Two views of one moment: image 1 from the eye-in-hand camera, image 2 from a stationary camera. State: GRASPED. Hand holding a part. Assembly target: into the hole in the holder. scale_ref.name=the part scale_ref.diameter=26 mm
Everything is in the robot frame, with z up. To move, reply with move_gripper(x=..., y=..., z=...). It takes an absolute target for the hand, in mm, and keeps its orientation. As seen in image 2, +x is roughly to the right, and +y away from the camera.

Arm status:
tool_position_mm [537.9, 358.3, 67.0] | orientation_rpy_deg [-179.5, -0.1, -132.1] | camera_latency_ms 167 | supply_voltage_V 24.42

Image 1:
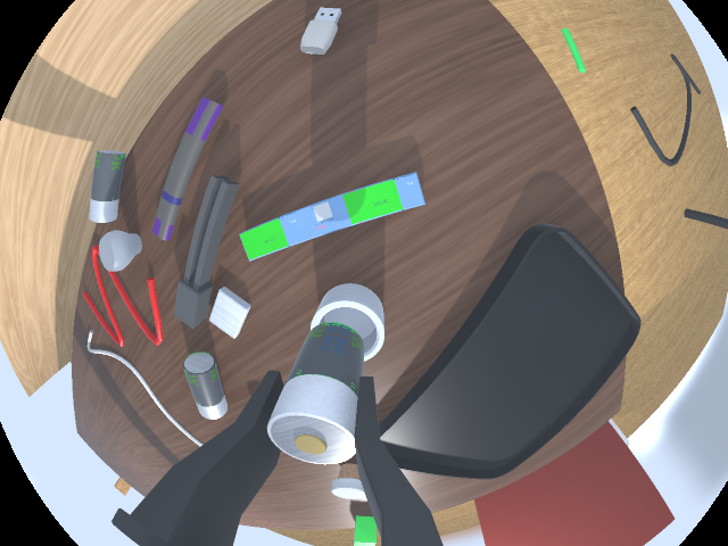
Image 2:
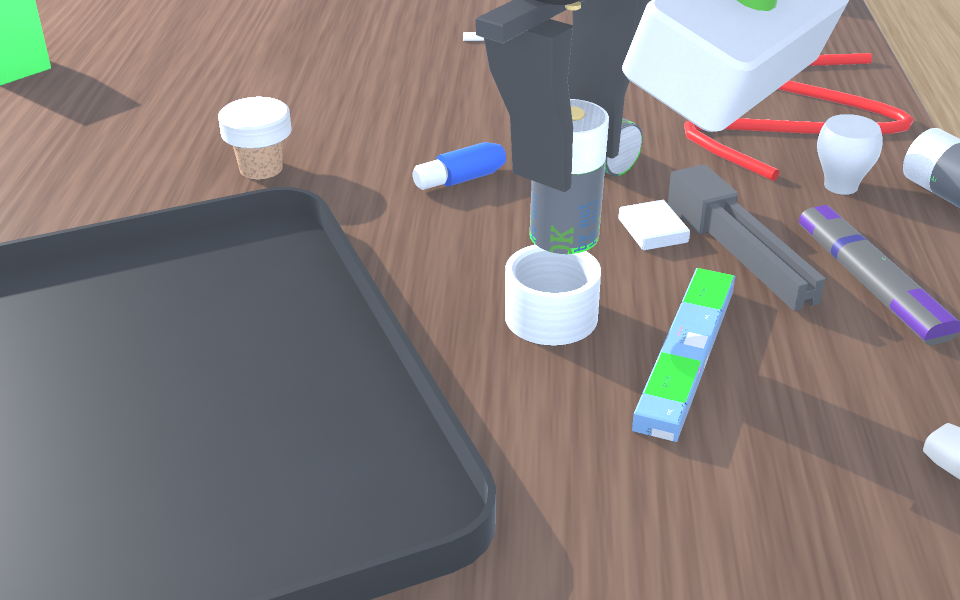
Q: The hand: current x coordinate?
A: 537.9 mm

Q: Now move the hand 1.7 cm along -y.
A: move_gripper(x=537.9, y=341.3, z=67.0)

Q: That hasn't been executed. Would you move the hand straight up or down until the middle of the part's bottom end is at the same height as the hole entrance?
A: move_gripper(x=537.9, y=358.3, z=53.0)

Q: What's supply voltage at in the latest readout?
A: 24.42 V
